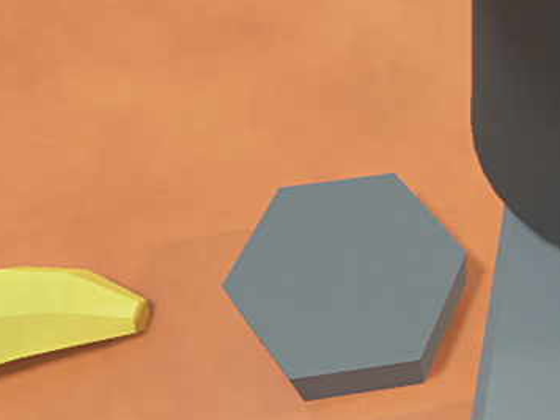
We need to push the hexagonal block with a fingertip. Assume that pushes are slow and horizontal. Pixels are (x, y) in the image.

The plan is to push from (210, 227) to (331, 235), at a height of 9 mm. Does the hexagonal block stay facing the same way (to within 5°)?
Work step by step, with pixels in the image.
In the image, it goes mostly right.
The center of mass is at (350, 284).
The push's line passes above the center of mass.
Pushing right, above the center of mass, turns it clockwise.
Answer: No
